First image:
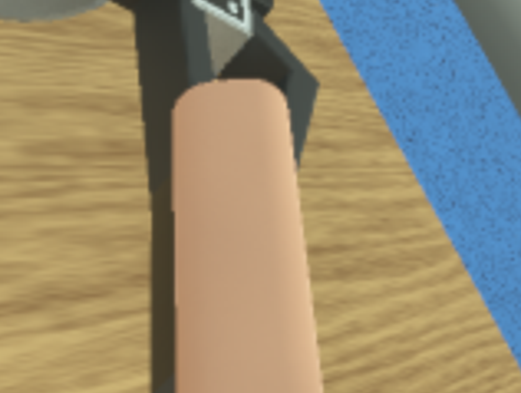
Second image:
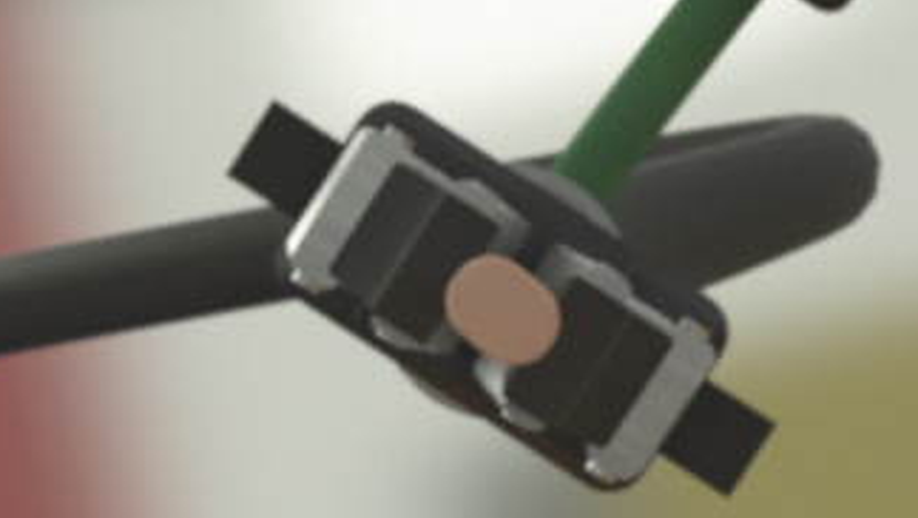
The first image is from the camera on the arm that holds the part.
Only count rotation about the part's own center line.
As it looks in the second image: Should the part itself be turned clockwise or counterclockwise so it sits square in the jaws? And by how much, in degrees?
Counterclockwise, 7°

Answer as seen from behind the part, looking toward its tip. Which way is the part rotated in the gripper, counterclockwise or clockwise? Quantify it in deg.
Counterclockwise, 7°

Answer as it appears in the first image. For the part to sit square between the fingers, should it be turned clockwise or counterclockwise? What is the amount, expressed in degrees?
Clockwise, 7°

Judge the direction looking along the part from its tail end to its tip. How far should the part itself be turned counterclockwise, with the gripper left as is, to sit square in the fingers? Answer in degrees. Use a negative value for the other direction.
-7
